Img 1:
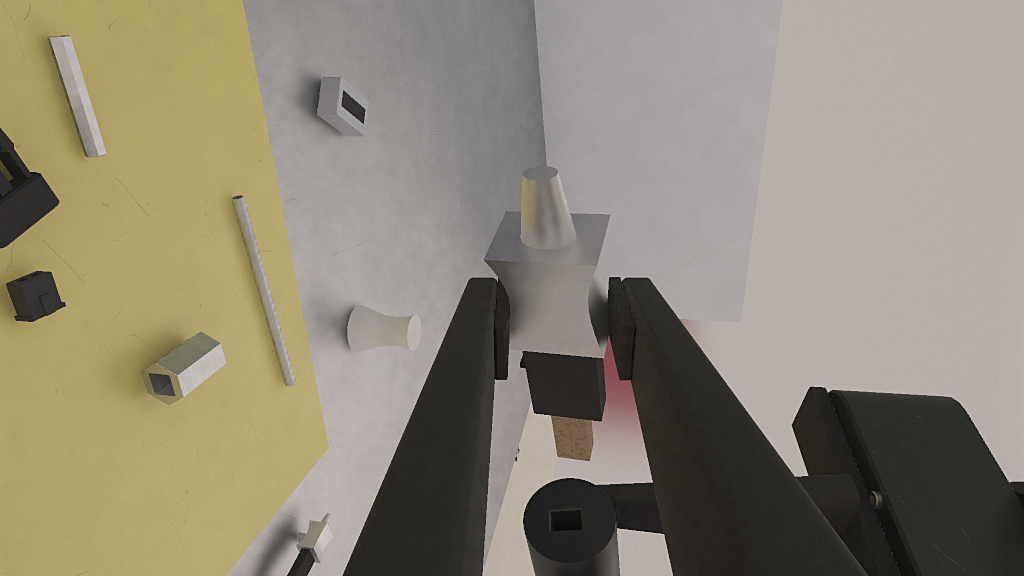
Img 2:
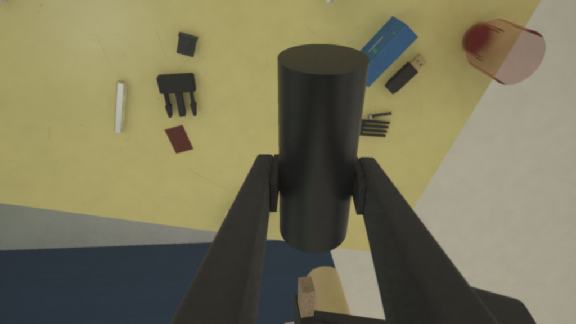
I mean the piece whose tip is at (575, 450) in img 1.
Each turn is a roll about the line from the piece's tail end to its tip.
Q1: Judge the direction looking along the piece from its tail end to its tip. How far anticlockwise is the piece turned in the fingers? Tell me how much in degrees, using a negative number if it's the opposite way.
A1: -14.0
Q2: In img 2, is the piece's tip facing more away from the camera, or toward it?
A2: toward
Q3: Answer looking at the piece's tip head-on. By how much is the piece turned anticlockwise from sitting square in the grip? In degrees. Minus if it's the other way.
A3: 14.0
